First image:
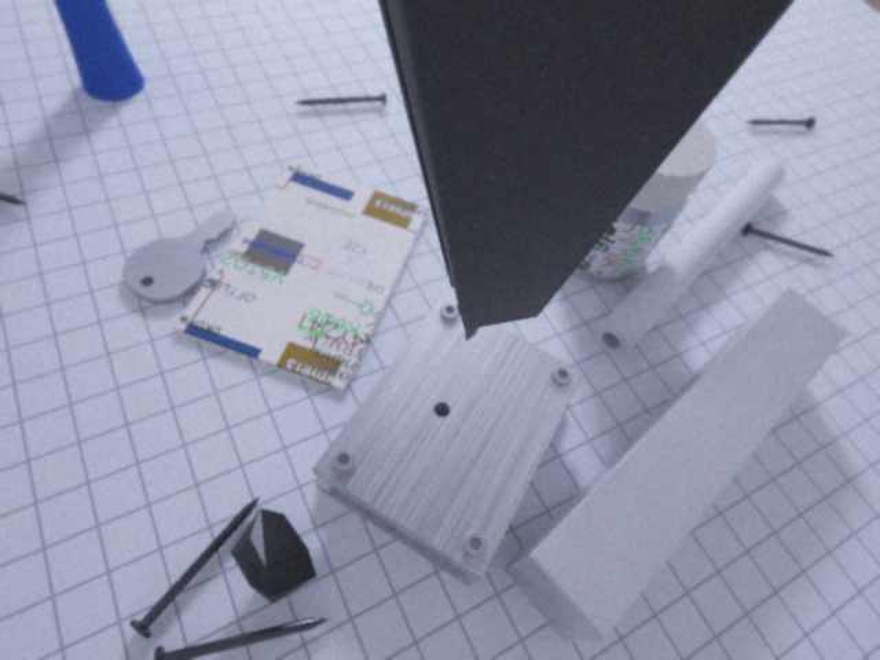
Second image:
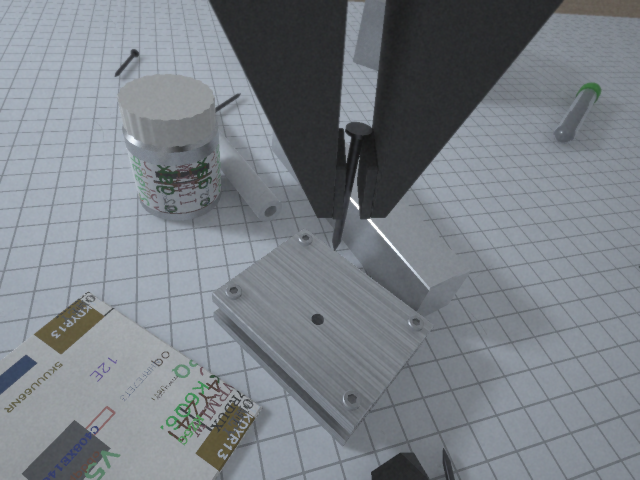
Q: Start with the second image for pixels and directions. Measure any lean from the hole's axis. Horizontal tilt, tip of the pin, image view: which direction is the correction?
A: Left
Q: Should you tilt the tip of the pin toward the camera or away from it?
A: away
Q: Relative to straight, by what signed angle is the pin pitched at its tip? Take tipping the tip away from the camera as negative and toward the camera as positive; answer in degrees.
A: +3°
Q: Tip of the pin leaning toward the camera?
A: Yes
